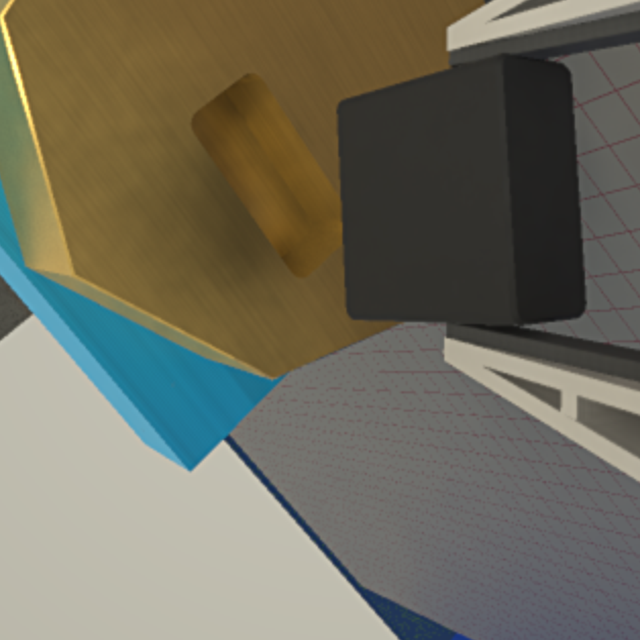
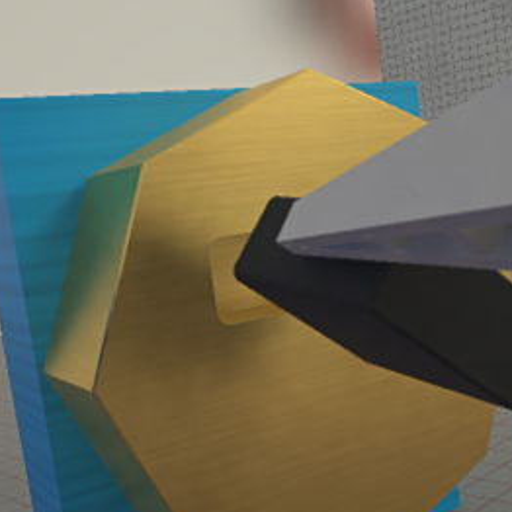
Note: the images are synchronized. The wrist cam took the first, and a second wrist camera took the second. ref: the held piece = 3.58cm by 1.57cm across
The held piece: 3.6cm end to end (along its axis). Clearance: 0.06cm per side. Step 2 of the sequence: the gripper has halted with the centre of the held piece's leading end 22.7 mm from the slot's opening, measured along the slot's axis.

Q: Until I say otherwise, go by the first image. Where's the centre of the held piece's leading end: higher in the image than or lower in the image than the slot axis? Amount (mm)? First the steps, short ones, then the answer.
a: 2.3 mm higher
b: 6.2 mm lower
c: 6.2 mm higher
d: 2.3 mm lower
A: Leading end at (376, 209), slot at (277, 177)
Gap along the axis ≈ 22.7 mm
Pushed straight in, it lands at (306, 209)
Its miss has a component of 33.2 px toward the bottom of the picture
Scale that way ≈ 5.39 px/mm
Offset = 33.2 / 5.39 = 6.2 mm
Answer: b
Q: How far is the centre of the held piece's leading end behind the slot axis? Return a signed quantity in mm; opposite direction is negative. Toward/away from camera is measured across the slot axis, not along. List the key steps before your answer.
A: The first image: leading end at (376, 209), slot at (277, 177)
The second image: leading end at (325, 284), slot at (294, 268)
Let g be the gap along the axis, d the offset away from the first image's camera, and s the offset downward in the first image
s ≈ 6.2 mm
In the first image it looks 15.9 mm out along the axis: 0.48 g + 0.88 d - 0.04 s = 15.9
In the second image it looks 5.3 mm out along the axis: 0.53 g - 0.36 d - 0.76 s = 5.3
Solving: g = 22.9 mm, d = 5.9 mm
Answer: 5.9
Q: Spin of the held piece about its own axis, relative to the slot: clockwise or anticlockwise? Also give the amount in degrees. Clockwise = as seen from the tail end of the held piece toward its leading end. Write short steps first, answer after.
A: Across its leading end, its midline runs from (371, 106) to (381, 313)
Matched to the slot, that would run from (321, 123) to (427, 288)
So it's rolled about 38° clockwise
Answer: Clockwise, 38 degrees
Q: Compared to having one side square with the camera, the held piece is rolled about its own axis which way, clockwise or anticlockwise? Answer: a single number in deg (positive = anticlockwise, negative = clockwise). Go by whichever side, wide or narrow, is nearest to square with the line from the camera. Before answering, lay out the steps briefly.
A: Across its leading end, its midline runs from (371, 106) to (381, 313)
Square to the camera, that would run from (363, 105) to (389, 312)
So it's rolled about 5° clockwise
Answer: -5
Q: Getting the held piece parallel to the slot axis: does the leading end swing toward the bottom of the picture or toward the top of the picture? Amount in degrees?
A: Up, 4 degrees
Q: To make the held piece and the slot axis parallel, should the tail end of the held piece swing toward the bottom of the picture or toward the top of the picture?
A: Down
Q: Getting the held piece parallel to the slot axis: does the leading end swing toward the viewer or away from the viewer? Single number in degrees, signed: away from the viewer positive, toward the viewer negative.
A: 5
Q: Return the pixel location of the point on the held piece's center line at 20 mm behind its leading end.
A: (462, 198)
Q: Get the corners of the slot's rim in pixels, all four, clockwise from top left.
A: (184, 120), (254, 67), (359, 227), (299, 284)
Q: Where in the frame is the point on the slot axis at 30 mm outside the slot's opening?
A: (371, 170)
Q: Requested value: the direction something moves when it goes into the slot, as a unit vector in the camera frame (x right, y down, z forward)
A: [-0.57, 0.01, 0.82]
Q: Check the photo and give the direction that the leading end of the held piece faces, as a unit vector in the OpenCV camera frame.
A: [-0.63, 0.08, 0.77]
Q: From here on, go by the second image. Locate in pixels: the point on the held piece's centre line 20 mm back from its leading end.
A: (400, 301)
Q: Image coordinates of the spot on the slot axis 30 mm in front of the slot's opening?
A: (388, 269)
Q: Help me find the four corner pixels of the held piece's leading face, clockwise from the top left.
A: (272, 195), (405, 293), (371, 362), (231, 273)
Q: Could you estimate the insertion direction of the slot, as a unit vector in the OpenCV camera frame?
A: [-0.56, -0.05, 0.83]
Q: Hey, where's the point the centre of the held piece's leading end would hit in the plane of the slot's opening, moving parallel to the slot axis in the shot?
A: (259, 281)
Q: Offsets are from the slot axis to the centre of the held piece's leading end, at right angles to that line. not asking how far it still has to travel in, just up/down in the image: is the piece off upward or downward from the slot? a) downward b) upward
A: a
